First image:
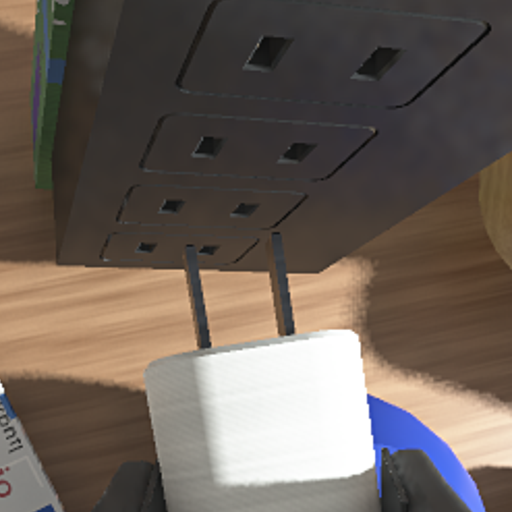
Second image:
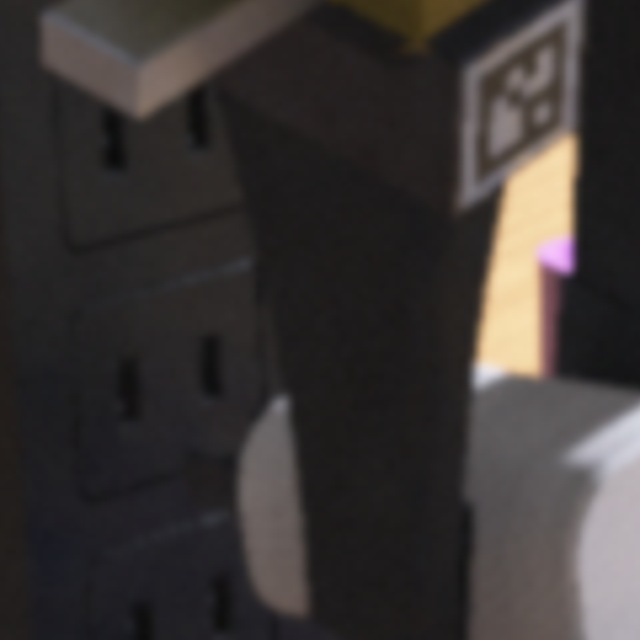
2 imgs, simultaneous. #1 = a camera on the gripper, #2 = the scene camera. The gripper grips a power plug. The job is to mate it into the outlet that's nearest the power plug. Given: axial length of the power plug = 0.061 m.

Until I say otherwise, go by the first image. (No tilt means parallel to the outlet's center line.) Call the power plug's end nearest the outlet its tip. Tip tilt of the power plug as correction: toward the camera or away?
As correction, the tip should be tilted 2° away from the camera.

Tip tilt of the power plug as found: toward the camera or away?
As found, the tip is tilted 2° toward the camera.

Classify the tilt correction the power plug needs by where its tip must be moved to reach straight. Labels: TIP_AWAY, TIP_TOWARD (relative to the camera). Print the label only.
TIP_AWAY

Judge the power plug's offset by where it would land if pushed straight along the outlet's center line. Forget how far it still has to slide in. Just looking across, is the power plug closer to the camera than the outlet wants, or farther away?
farther away

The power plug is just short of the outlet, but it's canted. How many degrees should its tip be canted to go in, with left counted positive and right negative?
-8°

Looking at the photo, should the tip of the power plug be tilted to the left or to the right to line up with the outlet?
To the right.

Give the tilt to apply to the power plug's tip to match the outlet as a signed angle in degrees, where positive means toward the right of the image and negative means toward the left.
+8°

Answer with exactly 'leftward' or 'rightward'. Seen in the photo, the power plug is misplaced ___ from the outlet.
leftward

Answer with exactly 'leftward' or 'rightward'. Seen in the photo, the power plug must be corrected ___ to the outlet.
rightward
